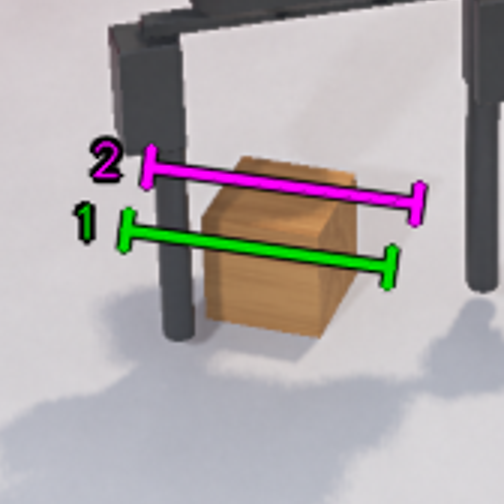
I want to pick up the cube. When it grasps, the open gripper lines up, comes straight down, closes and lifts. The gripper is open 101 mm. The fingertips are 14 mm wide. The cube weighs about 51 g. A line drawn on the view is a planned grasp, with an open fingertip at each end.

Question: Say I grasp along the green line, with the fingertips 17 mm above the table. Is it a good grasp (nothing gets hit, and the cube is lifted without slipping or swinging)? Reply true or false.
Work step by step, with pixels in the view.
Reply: Open fingertips: [126, 230] and [389, 267]
Way in: clear.
The fingers overlap it by 27 mm from their tips.
Width at the pads: 43 mm
Once gripped, the pads press on it head-on.
Weight: about 51 g
Center of mass: [281, 246], 3 mm horizontally from the middle of where it's gripped
The pads can hold that.
Answer: true
